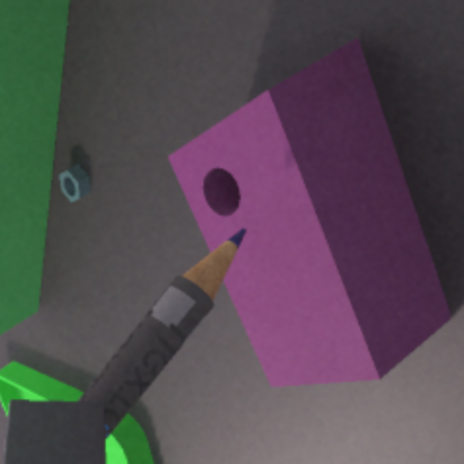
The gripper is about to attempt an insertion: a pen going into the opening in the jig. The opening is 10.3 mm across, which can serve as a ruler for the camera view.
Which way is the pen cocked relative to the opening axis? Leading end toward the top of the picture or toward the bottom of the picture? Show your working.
Leading end at [244, 229]
30 mm back along its center line: [148, 350]
If it were straight, that would be at [135, 303]
The difference has a component of 50.4 px toward the bottom of the picture
At about 5.14 px/mm, that's 50.4 / 5.14 = 9.8 mm
Its tail end leans asin(9.8 / 30) = 19° that way, so its leading end points toward the top of the picture
Answer: Up
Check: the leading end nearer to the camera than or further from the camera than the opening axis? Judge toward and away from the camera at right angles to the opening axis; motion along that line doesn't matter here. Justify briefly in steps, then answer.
Leading end at [244, 229], opening at [221, 192]
Gap along the axis ≈ 7.6 mm
Pushed straight in, it lands at [270, 212]
Its miss has a component of 34.2 px nearer to the camera
Scale that way ≈ 3.72 px/mm
Offset = 34.2 / 3.72 = 9.2 mm
Answer: Nearer
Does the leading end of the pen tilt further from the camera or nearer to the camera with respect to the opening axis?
Nearer
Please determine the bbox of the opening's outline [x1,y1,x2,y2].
[203, 167, 240, 216]
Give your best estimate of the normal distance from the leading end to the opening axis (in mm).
12.8 mm
